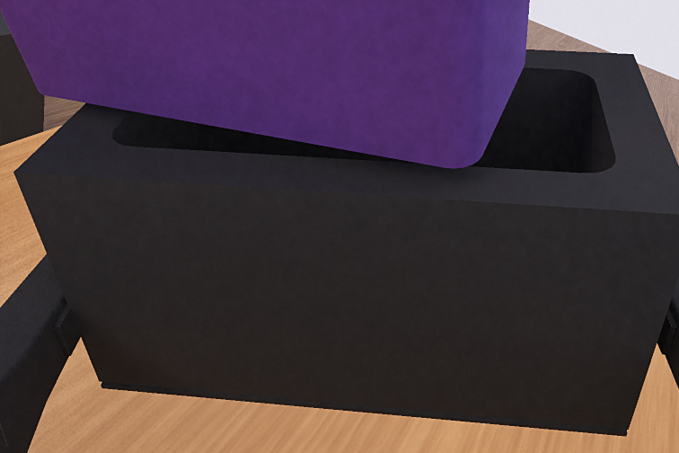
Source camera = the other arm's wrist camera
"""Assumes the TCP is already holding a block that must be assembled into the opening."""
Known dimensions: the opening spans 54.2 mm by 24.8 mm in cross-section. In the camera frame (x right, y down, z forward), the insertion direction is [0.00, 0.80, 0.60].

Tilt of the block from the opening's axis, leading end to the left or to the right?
right

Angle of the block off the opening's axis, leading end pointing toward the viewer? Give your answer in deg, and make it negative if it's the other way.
-5

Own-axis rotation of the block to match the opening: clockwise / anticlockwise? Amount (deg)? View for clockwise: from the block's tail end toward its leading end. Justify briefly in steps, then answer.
Across its leading end, its midline runs from x=94, y=45 to x=505, y=106
Matched to the opening, that would run from x=64, y=70 to x=512, y=74
So it's rolled about 14° clockwise
=> 14° anticlockwise

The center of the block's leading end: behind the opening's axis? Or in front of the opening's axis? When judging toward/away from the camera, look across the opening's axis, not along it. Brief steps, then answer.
Leading end at x=279, y=72, opening at x=369, y=104
Gap along the axis ≈ 3.8 mm
Pushed straight in, it lands at x=283, y=102
Its miss has a component of 6.4 px away from the viewer
Scale that way ≈ 3.89 px/mm
Offset = 6.4 / 3.89 = 1.6 mm
=> behind

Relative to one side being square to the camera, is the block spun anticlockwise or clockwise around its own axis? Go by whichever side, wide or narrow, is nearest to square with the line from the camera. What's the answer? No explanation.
clockwise
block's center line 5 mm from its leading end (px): x=271, y=32
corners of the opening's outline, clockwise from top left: x=185, y=52, x=592, y=70, x=620, y=175, x=100, y=144
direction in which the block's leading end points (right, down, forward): [0.05, 0.74, 0.67]
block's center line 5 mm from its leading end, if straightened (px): x=274, y=30
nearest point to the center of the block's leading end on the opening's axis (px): x=368, y=74
